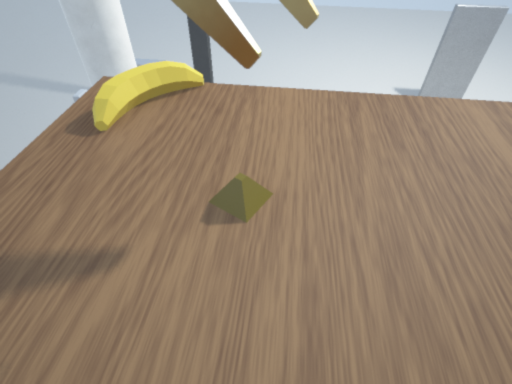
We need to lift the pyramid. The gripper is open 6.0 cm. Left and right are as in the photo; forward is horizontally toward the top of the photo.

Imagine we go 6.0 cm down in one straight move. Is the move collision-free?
Yes
